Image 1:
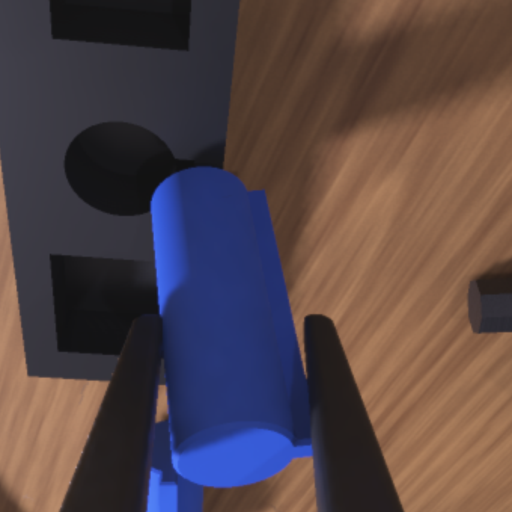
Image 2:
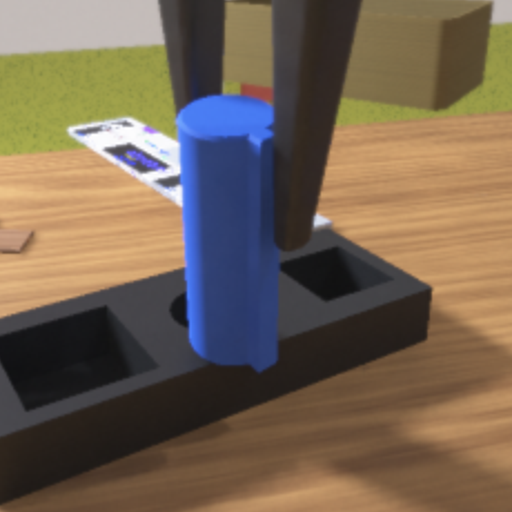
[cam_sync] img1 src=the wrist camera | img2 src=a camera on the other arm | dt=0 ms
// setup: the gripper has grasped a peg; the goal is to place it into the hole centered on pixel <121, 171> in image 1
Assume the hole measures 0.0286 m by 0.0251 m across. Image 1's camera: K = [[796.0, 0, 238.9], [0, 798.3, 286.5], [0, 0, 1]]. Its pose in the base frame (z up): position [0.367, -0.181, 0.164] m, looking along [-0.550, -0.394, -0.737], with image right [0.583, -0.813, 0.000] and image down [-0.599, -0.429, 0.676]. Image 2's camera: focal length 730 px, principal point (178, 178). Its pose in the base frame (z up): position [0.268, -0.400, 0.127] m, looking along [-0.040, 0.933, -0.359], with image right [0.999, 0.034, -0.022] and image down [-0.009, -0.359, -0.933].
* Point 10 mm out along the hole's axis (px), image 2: (213, 277)
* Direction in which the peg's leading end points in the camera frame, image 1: [-0.13, -0.75, 0.64]
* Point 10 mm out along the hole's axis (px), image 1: (116, 197)
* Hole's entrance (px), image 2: (213, 308)

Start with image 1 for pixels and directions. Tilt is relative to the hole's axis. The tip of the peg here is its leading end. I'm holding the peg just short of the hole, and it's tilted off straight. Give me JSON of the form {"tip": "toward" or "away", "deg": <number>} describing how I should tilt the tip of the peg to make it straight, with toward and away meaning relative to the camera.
{"tip": "away", "deg": 6}

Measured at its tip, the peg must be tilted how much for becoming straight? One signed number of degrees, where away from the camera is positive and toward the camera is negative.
+6°
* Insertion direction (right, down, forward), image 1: [0.00, -0.68, 0.74]
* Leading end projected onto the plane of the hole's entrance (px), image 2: (231, 344)
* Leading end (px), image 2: (231, 337)
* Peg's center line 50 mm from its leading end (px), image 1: (226, 387)
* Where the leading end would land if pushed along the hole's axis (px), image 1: (200, 195)
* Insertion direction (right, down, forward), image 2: [0.02, 0.93, 0.36]
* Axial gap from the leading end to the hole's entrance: 0.0023 m

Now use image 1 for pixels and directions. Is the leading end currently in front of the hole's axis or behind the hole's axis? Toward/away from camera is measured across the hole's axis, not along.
Behind

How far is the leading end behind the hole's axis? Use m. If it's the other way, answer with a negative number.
0.0037

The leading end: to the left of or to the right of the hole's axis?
Right
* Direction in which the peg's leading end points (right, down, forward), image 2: [0.05, 0.86, 0.51]
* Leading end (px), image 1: (199, 201)
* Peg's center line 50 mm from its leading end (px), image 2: (228, 173)

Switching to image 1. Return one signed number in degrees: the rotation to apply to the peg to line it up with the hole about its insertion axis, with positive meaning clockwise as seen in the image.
6

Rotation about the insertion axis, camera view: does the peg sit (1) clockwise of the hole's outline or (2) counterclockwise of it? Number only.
2

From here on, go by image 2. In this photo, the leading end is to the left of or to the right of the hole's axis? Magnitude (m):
Right, 0.0050 m

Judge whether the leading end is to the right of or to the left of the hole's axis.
Right

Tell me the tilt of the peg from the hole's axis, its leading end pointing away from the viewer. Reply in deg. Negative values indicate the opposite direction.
10

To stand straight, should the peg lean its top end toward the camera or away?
away
